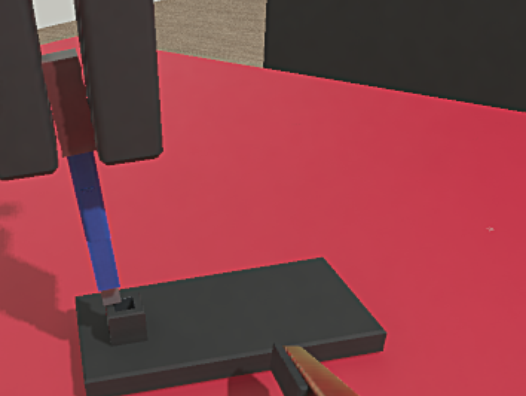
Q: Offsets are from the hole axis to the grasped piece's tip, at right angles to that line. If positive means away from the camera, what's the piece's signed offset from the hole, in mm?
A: +1.6 mm
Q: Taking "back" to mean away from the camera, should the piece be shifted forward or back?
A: forward
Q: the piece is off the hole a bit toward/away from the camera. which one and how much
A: away, 1.6 mm
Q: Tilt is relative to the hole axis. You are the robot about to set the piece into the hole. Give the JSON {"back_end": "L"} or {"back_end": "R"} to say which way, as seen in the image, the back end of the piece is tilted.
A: {"back_end": "L"}
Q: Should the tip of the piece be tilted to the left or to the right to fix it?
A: The tip should be tilted to the left.
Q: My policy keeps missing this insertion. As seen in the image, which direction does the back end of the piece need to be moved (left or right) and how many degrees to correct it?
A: Right, 4 degrees
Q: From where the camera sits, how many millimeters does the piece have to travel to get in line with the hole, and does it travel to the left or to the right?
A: 2.9 mm, to the right
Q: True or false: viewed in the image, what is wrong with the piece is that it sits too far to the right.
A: False
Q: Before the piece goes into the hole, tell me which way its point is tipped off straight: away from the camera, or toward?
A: Toward
